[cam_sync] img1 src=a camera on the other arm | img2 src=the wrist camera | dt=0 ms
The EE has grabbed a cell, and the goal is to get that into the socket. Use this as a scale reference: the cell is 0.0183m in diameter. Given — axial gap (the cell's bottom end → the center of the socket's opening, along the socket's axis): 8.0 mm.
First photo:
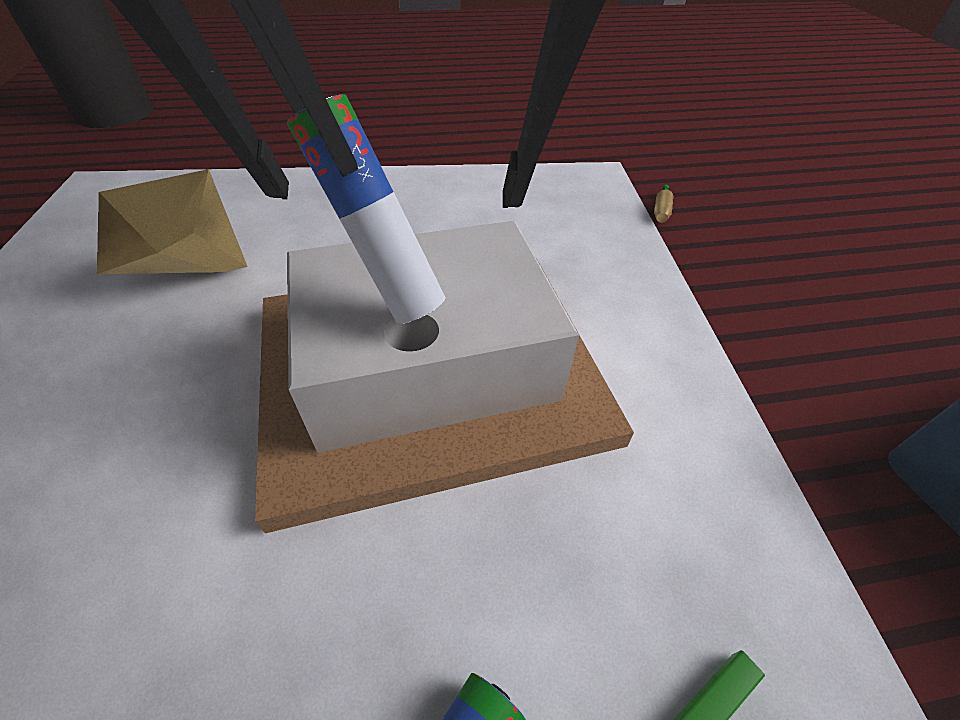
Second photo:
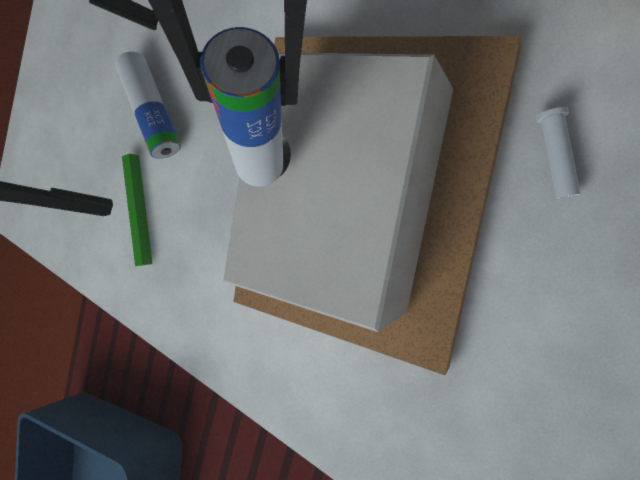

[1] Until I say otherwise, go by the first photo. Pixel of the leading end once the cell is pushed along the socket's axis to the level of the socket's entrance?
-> (422,327)
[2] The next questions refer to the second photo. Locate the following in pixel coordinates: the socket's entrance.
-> (270,156)
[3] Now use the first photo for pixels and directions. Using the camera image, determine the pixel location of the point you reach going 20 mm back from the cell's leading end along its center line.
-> (392,255)
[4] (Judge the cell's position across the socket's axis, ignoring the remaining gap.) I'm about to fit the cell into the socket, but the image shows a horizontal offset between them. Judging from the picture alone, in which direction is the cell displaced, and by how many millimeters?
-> Right, 3.9 mm.
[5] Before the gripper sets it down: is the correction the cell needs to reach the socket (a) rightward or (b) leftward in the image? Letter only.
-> b
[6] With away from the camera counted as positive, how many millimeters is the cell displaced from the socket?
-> 1.4 mm
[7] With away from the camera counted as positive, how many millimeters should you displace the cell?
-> -1.4 mm
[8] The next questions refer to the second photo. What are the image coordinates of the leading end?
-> (259,164)
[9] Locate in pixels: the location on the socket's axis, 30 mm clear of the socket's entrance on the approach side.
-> (221,142)
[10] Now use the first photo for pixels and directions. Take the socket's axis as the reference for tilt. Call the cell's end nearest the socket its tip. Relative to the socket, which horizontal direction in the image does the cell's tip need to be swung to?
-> Left
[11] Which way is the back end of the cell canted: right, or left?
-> It's canted left.
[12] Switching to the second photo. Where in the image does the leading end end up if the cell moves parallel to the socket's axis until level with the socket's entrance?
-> (271,166)
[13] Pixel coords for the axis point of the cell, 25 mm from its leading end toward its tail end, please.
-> (254,135)
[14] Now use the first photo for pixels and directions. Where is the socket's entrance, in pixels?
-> (411,331)
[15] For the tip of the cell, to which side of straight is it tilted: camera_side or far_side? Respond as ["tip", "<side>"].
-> ["tip", "camera_side"]
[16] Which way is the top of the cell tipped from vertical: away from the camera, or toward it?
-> away
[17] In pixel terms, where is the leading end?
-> (421,309)
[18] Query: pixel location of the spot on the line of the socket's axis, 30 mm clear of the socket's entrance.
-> (402,259)
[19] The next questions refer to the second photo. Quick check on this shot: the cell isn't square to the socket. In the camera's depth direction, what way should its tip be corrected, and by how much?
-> Toward the camera, 26.9°
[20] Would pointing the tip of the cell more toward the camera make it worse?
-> No
